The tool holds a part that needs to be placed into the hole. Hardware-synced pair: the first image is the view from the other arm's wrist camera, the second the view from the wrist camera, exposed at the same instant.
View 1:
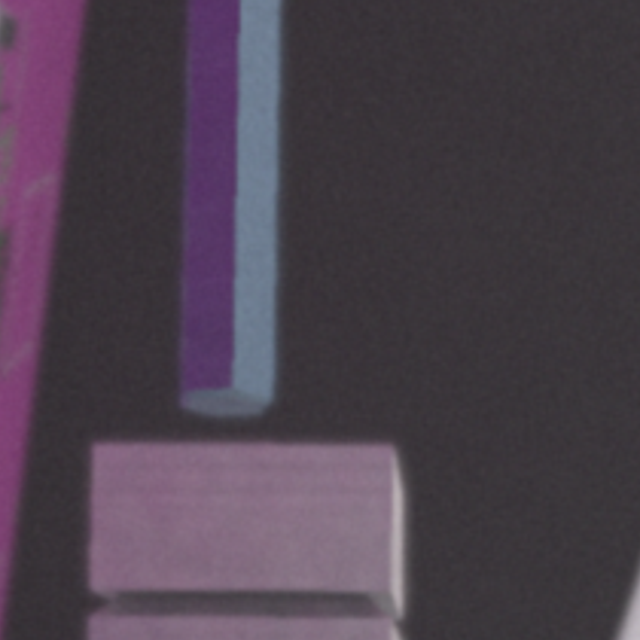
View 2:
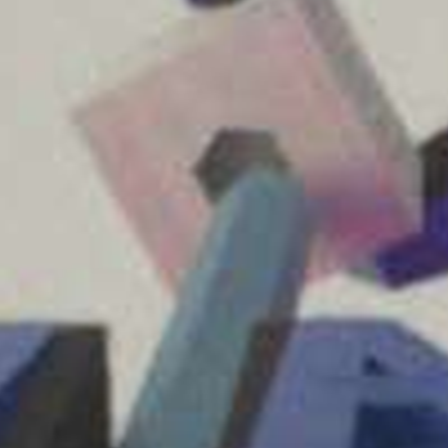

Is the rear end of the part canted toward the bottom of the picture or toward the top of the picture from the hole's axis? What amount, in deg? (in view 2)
0 deg
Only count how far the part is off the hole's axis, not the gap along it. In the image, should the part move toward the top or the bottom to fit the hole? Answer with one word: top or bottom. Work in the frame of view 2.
top
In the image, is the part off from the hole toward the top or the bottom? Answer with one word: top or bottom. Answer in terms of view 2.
bottom
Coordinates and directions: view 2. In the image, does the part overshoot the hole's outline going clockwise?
Yes.
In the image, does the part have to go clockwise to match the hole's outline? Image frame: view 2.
No.
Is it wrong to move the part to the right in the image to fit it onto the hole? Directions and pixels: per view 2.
Yes
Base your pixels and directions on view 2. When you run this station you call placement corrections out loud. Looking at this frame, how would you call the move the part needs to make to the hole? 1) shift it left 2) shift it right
1
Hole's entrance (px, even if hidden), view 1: (261, 473)
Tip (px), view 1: (225, 406)
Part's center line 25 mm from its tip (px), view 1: (232, 63)
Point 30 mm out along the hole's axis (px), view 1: (268, 62)
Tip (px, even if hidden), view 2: (268, 210)
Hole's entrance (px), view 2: (243, 172)
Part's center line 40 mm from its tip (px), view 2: (210, 395)
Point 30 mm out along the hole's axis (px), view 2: (199, 287)
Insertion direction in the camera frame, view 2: [-0.01, -0.22, 0.97]
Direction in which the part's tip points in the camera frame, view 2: [-0.01, -0.22, 0.97]
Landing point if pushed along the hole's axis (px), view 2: (272, 195)
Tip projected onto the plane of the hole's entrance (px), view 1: (224, 470)
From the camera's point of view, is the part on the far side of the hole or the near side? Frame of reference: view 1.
The near side
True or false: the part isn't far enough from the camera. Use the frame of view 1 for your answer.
True
